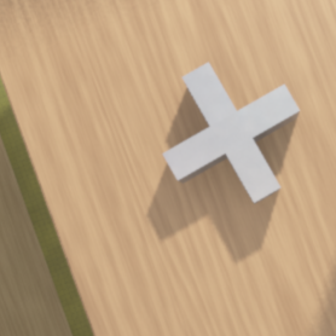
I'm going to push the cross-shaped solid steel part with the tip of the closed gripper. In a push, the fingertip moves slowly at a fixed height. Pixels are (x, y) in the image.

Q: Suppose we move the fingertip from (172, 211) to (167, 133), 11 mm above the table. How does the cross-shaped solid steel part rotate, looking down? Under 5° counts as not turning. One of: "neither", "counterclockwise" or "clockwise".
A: clockwise
